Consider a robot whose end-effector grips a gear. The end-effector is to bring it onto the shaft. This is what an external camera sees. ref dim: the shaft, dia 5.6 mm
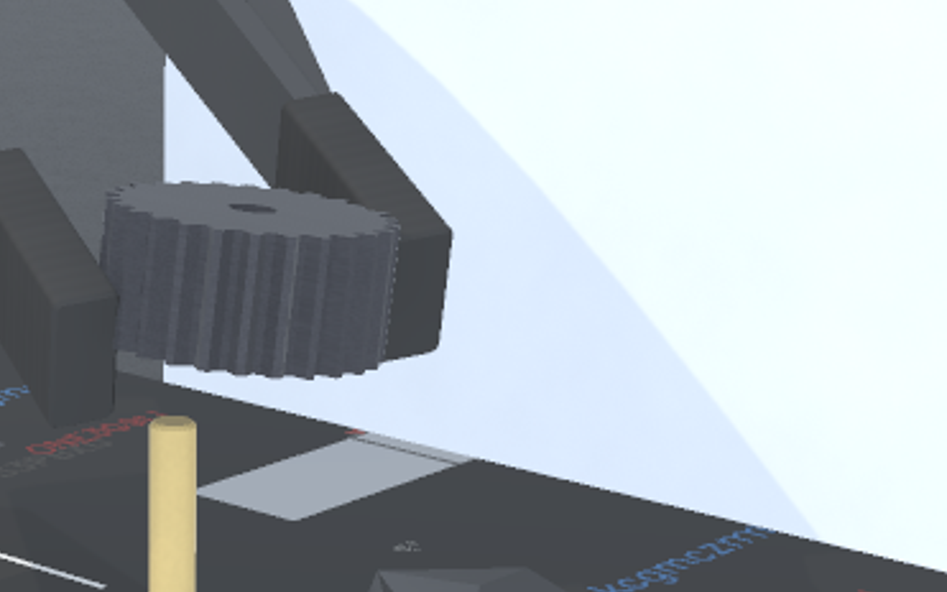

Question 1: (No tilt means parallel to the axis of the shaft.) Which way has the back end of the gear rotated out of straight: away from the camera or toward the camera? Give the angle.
Away from the camera, 2.7°
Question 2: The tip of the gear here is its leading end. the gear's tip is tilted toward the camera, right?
yes
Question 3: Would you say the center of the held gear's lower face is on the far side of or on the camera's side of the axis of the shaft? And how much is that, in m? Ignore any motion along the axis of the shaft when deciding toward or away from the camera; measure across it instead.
Far side, 0.0037 m
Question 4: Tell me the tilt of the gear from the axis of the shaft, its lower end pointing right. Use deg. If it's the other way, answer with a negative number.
-5.5
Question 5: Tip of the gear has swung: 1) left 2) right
1
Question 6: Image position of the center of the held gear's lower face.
[237, 344]
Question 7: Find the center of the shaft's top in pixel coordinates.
[173, 420]
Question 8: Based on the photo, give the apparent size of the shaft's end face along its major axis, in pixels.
39 px
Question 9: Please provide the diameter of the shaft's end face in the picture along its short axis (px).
11 px
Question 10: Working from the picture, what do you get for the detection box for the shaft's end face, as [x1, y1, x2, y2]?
[154, 415, 192, 426]
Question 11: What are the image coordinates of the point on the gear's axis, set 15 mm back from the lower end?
[251, 218]
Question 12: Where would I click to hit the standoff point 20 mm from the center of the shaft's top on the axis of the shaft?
[174, 254]
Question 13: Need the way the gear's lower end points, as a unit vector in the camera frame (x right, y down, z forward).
[-0.09, 0.96, 0.25]
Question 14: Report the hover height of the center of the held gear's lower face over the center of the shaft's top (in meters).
0.0083 m
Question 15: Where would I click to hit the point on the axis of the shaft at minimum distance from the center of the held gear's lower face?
[173, 352]
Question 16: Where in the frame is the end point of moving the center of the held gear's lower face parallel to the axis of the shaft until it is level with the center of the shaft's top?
[236, 412]
